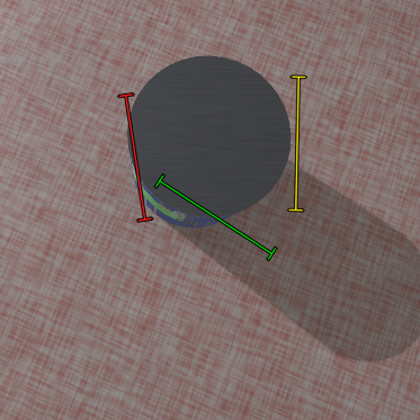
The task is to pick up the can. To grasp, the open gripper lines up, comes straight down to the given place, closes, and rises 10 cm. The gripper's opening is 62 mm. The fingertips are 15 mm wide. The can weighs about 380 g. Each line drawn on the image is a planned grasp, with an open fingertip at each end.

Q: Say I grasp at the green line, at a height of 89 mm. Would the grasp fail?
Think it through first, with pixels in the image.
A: Open fingertips: (159, 181) and (271, 253)
Way in: a finger hits the can at (145, 186).
Answer: Yes.
